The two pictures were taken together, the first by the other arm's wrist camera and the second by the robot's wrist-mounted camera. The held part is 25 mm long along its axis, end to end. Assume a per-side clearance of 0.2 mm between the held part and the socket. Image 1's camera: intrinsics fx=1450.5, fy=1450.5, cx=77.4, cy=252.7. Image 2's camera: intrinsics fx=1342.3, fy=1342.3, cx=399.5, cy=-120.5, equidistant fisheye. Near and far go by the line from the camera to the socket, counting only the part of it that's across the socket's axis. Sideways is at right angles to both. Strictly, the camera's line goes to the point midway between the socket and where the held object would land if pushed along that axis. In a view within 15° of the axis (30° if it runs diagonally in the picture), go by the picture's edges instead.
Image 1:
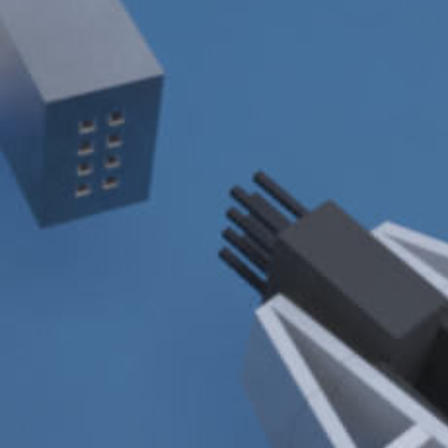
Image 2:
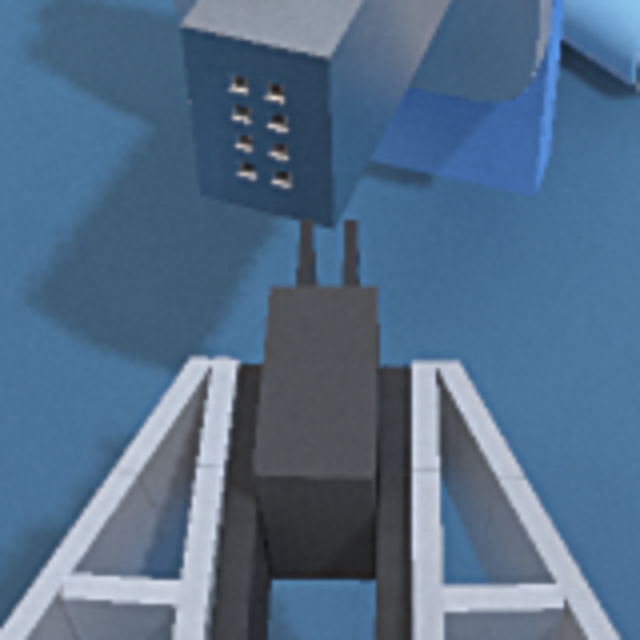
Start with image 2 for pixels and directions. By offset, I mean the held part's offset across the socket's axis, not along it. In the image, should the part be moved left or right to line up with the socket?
Left

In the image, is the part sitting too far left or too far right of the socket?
Right

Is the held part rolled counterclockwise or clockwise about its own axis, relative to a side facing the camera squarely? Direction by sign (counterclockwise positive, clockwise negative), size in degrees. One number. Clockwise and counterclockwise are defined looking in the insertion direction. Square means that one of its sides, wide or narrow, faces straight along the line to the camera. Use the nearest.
3.9

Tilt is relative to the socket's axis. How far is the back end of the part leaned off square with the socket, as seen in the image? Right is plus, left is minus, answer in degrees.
16.6°
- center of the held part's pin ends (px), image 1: [238, 214]
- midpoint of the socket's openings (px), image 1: [100, 154]
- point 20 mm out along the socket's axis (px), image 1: [171, 284]
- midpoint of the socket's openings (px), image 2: [259, 131]
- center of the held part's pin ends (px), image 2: [331, 267]
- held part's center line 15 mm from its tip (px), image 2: [324, 414]
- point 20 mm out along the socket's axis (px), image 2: [165, 285]
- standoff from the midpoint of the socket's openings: 12.7 mm
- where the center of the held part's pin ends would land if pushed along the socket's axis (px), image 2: [381, 168]
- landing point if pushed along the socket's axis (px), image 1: [191, 136]

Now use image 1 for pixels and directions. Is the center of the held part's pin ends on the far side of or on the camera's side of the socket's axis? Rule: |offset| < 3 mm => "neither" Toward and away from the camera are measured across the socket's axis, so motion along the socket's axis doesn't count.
far side

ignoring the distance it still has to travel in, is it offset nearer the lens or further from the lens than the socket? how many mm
further from the lens, 5.7 mm
